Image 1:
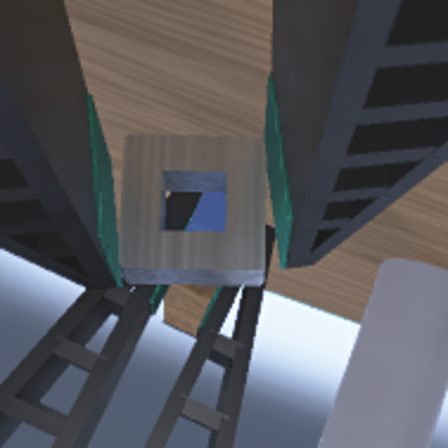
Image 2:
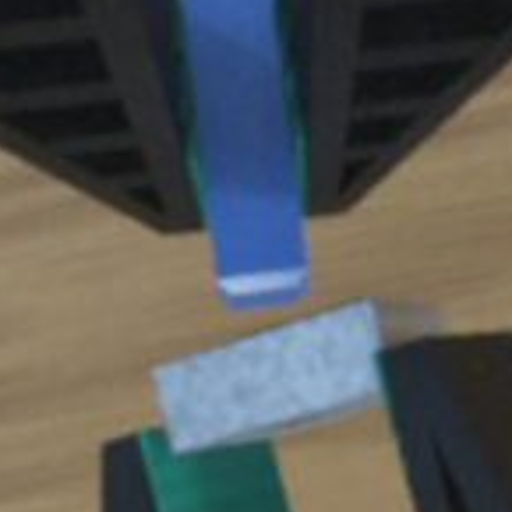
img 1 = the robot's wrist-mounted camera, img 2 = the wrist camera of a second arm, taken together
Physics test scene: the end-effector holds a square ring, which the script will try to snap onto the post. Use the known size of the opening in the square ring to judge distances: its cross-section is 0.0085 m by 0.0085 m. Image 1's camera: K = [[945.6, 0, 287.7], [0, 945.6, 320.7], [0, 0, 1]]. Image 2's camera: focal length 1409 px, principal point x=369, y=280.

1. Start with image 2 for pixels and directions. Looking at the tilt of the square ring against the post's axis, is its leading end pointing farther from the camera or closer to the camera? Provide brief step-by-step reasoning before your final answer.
Leading end at x=302, y=334
10 mm back along its center line: x=335, y=453
If it were straight, that would be at x=318, y=455
The difference has a component of 2.0 px farther from the camera
At about 1.85 px/mm, that's 2.0 / 1.85 = 1.1 mm
Its rear end leans asin(1.1 / 10) = 6° that way, so its leading end points closer to the camera
So: Closer

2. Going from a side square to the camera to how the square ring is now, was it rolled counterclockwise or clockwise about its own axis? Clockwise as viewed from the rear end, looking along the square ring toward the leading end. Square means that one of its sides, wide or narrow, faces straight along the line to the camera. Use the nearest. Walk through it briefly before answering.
Across its leading end, its midline runs from x=201, y=366 to x=408, y=299
Square to the camera, that would run from x=189, y=365 to x=414, y=303
So it's rolled about 22° counterclockwise
So: Counterclockwise

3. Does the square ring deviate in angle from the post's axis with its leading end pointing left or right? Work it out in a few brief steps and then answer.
Leading end at x=302, y=334
10 mm back along its center line: x=335, y=453
If it were straight, that would be at x=318, y=455
The difference has a component of 16.7 px right
At about 12.57 px/mm, that's 16.7 / 12.57 = 1.3 mm
Its rear end leans asin(1.3 / 10) = 7° that way, so its leading end points left
So: Left

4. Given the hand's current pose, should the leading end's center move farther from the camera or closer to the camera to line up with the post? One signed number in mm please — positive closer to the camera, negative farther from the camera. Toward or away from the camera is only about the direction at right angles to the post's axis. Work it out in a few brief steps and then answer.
Image 2: leading end at x=302, y=334, post at x=265, y=298
Image 1: leading end at x=196, y=220, post at x=222, y=213
Let g be the gap along the axis, d the offset away from image 2's camera, and s the offset to the right in image 2
s ≈ 2.7 mm
In image 2 it looks 3.3 mm out along the axis: 0.97 g + 0.26 d = 3.3
In image 1 it looks -1.9 mm out along the axis: 0.24 g + 0.95 d + 0.18 s = -1.9
Solving: g = 4.4 mm, d = -3.6 mm
So: -3.6

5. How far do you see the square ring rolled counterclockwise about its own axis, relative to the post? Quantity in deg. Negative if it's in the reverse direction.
24

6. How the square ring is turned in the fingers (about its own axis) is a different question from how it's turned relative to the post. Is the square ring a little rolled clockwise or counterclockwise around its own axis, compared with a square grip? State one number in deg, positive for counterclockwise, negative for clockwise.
-8
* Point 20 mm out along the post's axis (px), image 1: x=232, y=174
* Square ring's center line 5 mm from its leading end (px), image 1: x=194, y=206
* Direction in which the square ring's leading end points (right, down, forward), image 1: [-0.05, 0.27, 0.96]
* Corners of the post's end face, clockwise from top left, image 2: x=231, y=294, x=296, y=285, x=297, y=302, x=234, y=310
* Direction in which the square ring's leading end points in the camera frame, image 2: [-0.27, -0.95, 0.14]
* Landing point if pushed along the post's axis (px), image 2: x=295, y=282
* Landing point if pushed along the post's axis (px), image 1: x=195, y=227

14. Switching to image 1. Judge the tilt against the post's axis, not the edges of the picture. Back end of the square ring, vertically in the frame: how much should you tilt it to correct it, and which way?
9°, down

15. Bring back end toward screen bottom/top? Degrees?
Toward screen bottom, 9°
